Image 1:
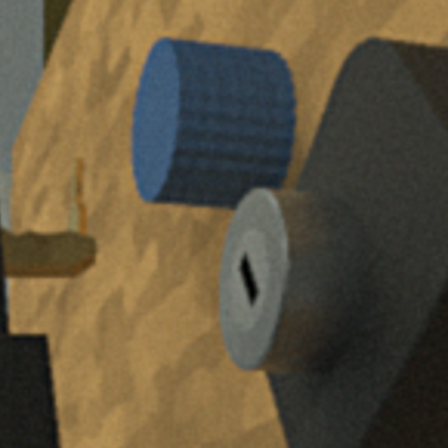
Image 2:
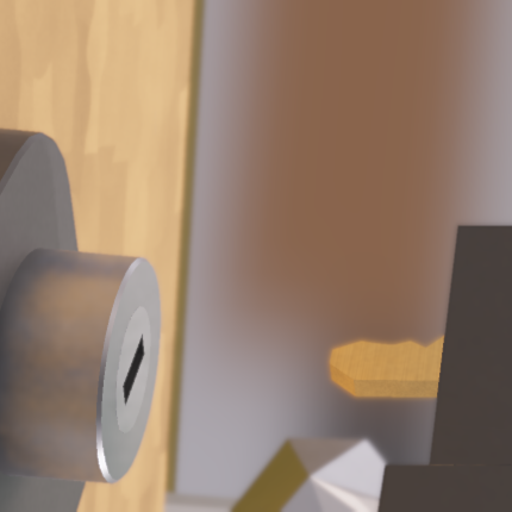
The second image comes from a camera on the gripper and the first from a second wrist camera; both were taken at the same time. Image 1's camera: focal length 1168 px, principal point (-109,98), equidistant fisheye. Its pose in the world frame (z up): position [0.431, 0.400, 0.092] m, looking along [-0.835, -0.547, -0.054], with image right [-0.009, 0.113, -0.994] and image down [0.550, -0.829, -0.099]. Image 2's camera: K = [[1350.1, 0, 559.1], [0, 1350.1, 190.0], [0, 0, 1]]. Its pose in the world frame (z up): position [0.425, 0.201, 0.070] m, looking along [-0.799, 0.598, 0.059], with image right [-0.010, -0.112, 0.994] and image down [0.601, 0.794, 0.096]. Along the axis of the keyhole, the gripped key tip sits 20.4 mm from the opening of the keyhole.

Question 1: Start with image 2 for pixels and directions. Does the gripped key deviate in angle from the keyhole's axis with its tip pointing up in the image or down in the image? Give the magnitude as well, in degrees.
Down, 4 degrees

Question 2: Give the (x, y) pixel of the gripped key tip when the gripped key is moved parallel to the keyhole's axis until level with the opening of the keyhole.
(141,347)

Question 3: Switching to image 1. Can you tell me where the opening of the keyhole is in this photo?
(249,279)

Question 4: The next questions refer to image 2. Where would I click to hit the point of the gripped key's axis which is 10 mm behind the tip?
(423,365)

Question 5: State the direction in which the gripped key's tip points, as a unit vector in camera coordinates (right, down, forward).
[-1.00, -0.01, 0.00]

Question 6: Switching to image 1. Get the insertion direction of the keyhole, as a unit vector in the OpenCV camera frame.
[0.99, 0.10, 0.05]

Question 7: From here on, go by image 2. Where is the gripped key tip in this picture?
(331,364)

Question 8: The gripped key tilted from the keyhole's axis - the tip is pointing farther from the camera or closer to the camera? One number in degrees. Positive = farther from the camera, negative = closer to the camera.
4

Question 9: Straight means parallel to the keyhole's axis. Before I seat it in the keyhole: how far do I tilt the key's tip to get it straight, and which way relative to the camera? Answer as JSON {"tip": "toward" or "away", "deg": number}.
{"tip": "toward", "deg": 4}

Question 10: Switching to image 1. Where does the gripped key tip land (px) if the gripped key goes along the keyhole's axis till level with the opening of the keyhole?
(243,262)

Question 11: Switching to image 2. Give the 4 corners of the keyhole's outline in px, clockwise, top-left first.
(142,333), (144,353), (124,406), (122,385)

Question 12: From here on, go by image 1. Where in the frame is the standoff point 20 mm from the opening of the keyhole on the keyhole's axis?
(101,268)

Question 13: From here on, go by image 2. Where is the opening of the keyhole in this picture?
(133,369)

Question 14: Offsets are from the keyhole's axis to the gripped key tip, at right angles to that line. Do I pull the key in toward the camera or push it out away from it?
Pull it in toward the camera, 2.4 mm.

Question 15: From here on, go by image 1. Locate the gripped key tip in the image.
(94,251)

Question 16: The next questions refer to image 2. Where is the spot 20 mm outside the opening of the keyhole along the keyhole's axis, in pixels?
(323,385)

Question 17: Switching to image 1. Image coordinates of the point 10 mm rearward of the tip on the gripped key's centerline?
(17,251)

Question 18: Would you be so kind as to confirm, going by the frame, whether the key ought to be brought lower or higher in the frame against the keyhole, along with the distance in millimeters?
Lower, 2.2 mm

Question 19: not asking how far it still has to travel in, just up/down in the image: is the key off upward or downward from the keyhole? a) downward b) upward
b
